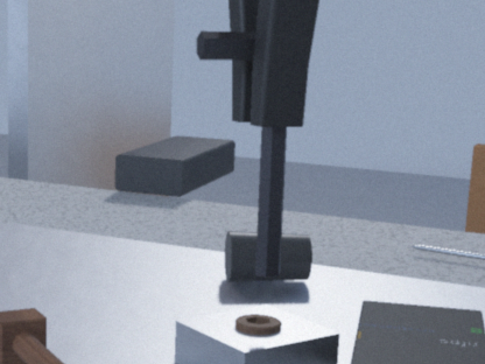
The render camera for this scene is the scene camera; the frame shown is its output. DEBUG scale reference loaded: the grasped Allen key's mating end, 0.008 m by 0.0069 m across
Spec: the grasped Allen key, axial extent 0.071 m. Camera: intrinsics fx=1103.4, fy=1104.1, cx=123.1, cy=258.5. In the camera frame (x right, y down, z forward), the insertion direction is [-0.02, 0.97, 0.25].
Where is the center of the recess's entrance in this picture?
(258, 320)
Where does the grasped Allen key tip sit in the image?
(267, 275)
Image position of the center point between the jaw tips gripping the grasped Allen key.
(266, 123)
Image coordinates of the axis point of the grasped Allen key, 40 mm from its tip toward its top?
(273, 141)
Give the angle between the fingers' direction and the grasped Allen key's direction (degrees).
0.0 deg
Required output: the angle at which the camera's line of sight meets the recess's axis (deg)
72.9 deg
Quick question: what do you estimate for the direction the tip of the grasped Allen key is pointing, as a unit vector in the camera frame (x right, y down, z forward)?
[-0.02, 0.98, 0.20]
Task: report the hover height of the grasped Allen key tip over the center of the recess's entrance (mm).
13.0 mm
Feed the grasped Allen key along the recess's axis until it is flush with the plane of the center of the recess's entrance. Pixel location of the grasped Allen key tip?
(265, 316)
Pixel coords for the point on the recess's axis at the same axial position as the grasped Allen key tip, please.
(260, 278)
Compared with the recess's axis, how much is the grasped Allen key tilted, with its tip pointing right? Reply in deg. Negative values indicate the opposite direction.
0.5
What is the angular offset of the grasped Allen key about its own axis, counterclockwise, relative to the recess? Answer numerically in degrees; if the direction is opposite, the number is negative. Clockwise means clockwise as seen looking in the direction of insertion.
-17.8
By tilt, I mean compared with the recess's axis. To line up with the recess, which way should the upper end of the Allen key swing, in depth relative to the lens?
Toward the lens
